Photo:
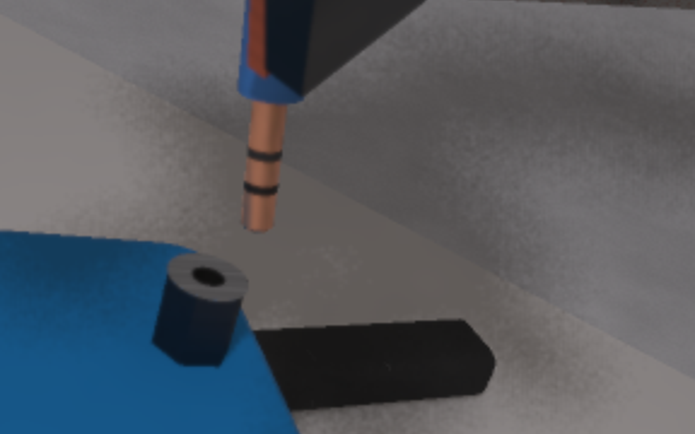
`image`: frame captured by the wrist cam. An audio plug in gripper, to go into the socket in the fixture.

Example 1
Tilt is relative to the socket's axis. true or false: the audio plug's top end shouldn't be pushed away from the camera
true

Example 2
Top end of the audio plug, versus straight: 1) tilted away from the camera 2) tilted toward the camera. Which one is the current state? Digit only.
1

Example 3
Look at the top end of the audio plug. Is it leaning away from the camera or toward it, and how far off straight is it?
Away from the camera, 5 degrees

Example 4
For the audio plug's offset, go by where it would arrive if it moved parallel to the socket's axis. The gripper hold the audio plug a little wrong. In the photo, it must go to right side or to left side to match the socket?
Left side

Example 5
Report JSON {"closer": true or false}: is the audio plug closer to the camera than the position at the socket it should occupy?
{"closer": true}

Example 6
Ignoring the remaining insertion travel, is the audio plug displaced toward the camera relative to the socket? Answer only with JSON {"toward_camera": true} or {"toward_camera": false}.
{"toward_camera": true}

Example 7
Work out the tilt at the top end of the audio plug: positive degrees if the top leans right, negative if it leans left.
-9°

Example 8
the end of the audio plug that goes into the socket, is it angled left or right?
right

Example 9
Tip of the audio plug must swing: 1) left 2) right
1
